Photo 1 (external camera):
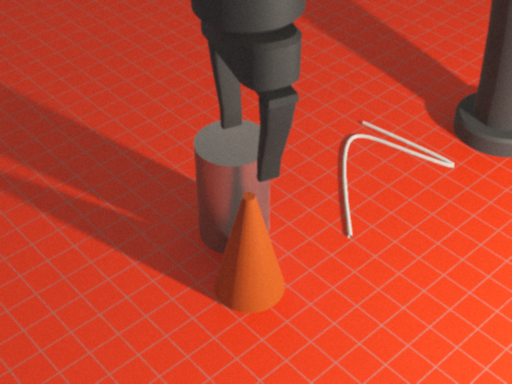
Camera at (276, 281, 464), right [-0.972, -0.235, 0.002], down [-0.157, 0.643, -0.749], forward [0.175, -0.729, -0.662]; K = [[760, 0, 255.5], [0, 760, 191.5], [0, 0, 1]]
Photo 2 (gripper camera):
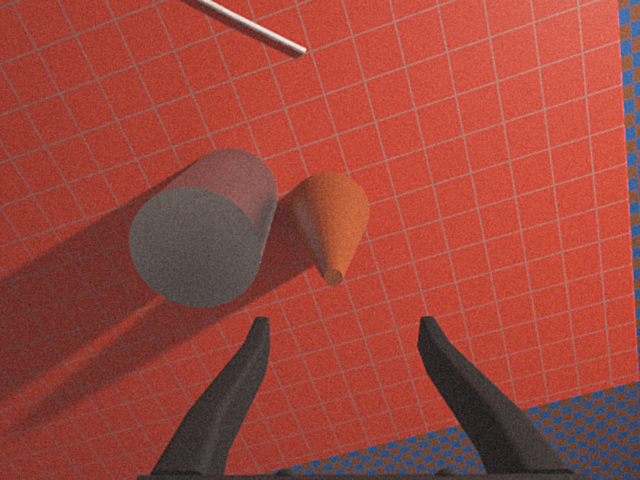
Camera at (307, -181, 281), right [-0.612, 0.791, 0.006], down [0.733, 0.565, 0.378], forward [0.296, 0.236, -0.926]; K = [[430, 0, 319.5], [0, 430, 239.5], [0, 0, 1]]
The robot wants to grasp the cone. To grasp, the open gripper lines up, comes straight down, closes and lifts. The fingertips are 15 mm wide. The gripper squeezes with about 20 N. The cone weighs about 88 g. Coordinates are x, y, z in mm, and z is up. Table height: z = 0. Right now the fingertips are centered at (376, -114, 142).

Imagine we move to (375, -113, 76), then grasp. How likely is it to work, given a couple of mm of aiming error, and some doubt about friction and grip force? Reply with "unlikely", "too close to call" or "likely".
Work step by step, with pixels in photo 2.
Open fingertips: (286, 259) and (394, 259)
Their height above the table: 76 mm
Way in: clear.
The fingers overlap it by 21 mm from their tips.
Width at the pads: 19 mm
Once gripped, the pads press on it about 15° from head-on.
Weight: about 88 g
Center of mass: (329, 227), 0 mm horizontally from the middle of where it's gripped
The pads can hold that.
Answer: likely
